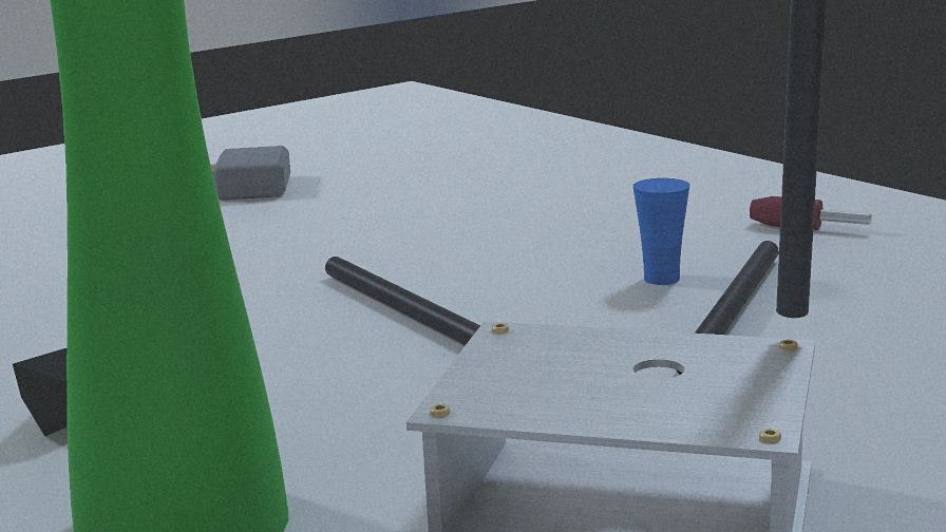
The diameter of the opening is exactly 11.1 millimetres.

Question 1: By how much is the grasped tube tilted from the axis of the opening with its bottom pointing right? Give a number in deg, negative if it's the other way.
-1.1

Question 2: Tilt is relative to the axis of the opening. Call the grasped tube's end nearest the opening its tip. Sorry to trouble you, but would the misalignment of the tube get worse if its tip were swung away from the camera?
Yes

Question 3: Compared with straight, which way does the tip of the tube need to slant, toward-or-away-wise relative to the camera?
Toward the camera

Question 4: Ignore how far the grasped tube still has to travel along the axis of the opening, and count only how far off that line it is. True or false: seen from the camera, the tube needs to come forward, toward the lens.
True

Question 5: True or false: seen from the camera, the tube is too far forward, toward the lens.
False
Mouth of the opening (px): (658, 369)
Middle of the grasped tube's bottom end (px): (792, 311)
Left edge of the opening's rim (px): (633, 368)
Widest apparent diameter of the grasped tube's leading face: 32 px
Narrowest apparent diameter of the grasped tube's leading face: 14 px
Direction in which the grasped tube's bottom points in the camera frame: [0.05, 0.91, 0.41]
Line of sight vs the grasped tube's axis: 63.8°
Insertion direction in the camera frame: [0.05, 0.95, 0.31]
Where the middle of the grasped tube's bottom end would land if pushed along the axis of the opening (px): (791, 339)
